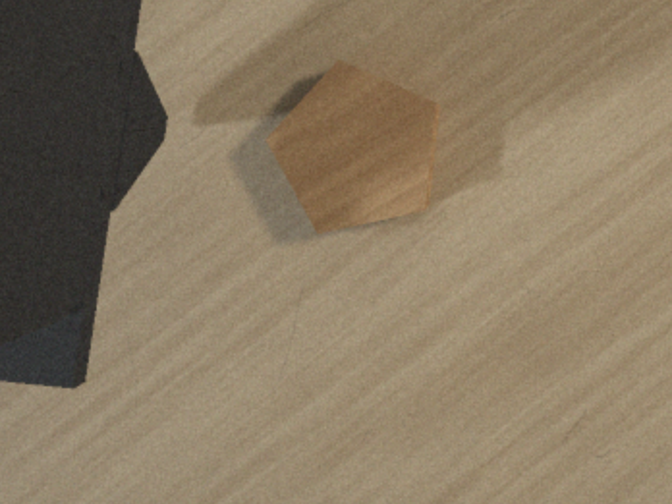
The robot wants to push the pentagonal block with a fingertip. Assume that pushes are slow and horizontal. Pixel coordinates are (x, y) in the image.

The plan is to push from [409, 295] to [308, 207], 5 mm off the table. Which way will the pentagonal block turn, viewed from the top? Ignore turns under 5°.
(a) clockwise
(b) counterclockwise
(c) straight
a
